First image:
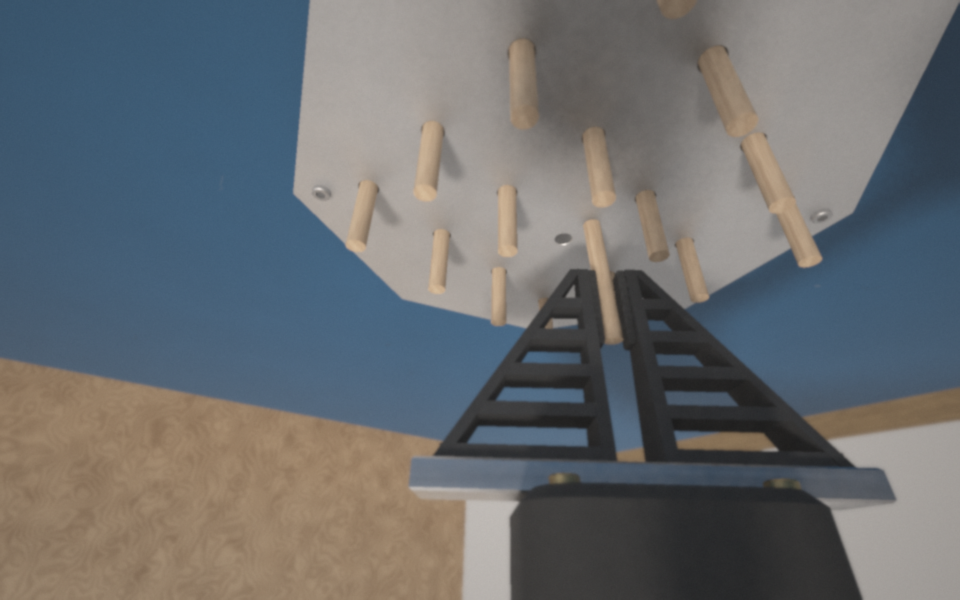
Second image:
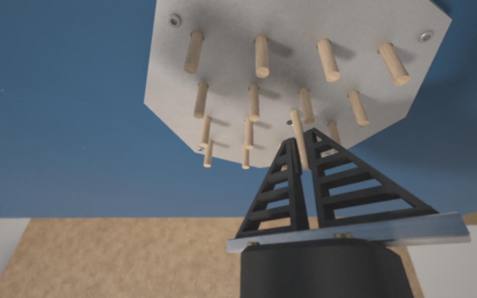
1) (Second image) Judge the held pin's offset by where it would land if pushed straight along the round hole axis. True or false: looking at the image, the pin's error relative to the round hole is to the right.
True

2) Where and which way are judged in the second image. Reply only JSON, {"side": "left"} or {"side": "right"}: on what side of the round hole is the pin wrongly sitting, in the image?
{"side": "right"}

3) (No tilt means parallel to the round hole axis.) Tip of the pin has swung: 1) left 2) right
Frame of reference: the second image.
1

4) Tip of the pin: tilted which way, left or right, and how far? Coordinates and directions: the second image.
4° to the left

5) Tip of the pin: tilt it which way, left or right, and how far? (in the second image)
4° to the right

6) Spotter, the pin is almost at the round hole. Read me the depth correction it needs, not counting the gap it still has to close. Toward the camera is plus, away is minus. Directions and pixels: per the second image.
-9.2 mm

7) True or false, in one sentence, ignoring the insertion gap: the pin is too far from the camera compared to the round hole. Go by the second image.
False, it is not too far from the camera.

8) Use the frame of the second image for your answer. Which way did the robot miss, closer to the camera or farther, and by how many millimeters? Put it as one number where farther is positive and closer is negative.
-9.2 mm
